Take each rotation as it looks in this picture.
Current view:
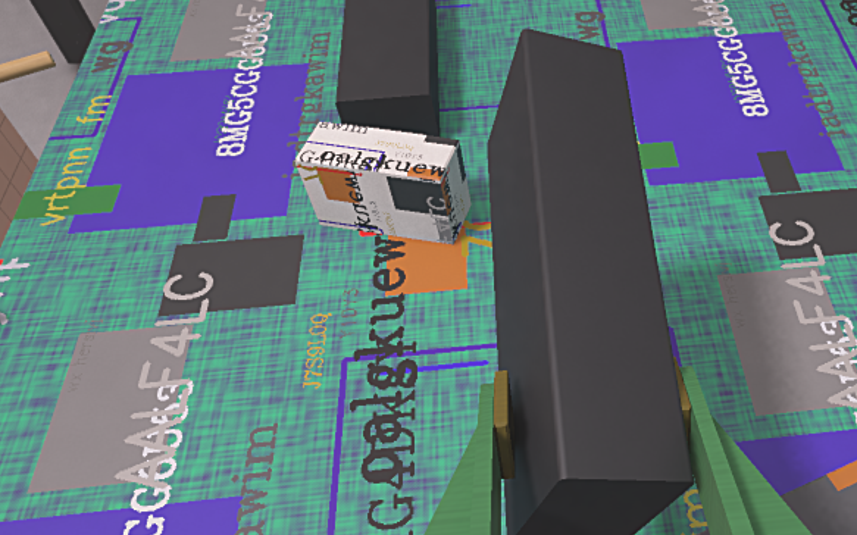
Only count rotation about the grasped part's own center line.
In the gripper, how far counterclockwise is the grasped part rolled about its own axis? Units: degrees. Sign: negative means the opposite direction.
-19
